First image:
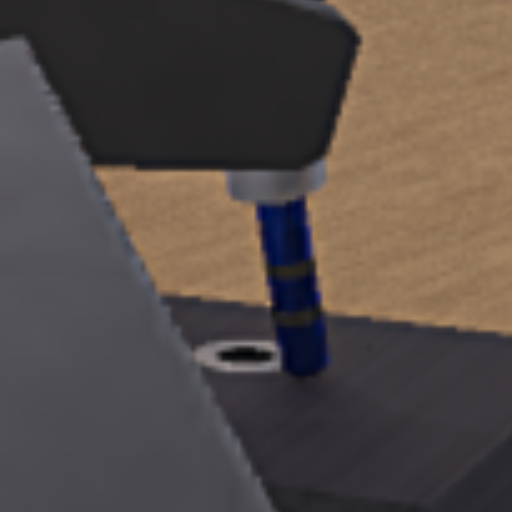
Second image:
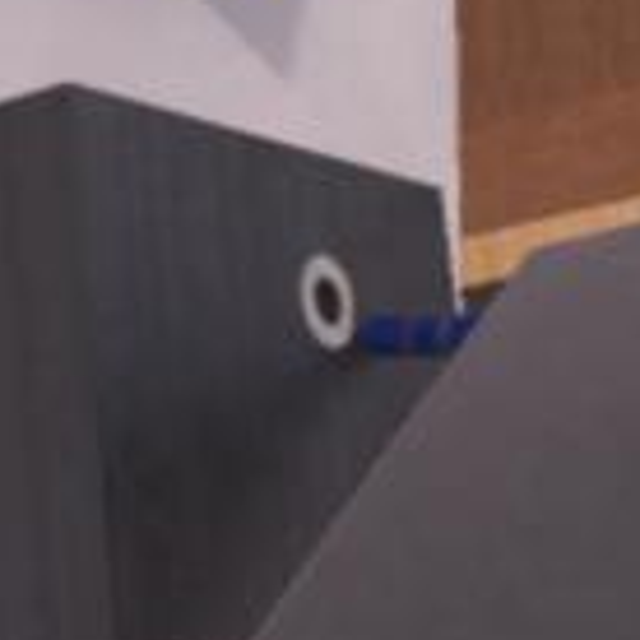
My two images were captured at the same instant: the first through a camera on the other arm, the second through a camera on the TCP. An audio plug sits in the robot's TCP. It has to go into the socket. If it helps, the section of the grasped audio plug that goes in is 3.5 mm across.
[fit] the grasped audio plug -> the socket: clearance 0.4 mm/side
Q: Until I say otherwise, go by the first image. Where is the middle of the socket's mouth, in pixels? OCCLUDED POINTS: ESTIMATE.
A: x=245, y=356

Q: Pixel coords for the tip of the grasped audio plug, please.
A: x=306, y=370

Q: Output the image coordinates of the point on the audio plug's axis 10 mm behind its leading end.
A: x=285, y=238

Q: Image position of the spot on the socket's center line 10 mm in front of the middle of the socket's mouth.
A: x=246, y=218

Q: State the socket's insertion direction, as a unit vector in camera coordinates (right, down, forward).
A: [0.01, 0.97, 0.22]

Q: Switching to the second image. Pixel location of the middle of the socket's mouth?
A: x=327, y=301

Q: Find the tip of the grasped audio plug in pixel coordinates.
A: x=371, y=337

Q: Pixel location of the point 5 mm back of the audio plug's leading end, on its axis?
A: x=421, y=336

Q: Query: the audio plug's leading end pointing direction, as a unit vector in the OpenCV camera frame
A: [-0.88, 0.07, 0.47]

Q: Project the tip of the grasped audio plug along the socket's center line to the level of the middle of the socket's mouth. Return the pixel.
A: x=367, y=338

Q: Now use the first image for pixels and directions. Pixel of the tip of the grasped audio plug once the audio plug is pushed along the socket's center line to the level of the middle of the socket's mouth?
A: x=306, y=375

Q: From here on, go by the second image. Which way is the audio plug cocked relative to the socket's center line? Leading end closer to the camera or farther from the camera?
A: farther

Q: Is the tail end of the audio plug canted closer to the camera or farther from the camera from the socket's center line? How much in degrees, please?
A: 7° closer

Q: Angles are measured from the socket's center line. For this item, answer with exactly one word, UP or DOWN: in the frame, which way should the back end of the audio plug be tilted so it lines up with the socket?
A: UP

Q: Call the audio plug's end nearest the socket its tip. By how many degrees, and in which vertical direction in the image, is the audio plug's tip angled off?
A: 9° up

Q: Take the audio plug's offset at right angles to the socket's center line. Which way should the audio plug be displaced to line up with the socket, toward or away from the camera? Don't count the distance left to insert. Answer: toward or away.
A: toward

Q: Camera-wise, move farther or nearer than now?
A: Nearer

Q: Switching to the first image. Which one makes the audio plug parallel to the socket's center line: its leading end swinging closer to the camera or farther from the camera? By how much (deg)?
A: 8° closer

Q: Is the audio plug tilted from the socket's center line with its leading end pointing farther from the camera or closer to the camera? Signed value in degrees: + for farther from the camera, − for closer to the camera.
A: 8
